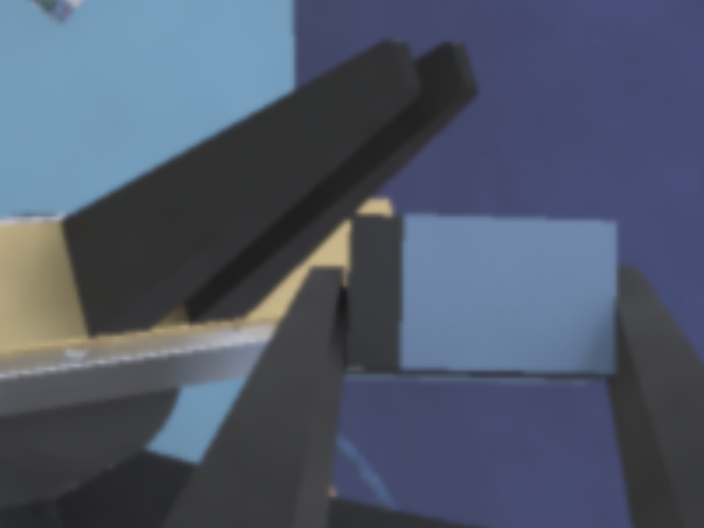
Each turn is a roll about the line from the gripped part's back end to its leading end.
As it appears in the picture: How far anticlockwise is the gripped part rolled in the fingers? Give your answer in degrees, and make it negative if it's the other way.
-1

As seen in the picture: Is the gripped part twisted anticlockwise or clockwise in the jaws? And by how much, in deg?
1° clockwise

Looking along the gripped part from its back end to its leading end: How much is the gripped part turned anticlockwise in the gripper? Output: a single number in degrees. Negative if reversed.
-1
